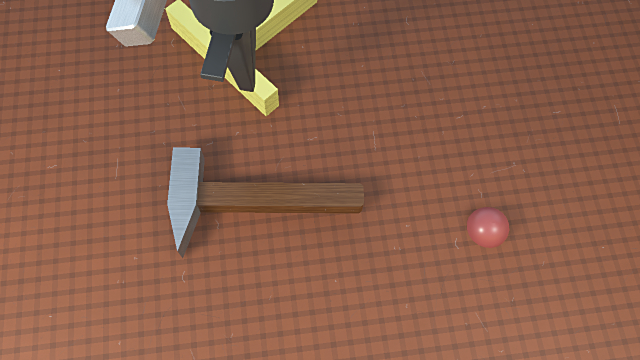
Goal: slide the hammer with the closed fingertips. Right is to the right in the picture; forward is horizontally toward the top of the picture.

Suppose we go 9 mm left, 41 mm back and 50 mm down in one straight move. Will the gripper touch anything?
No.
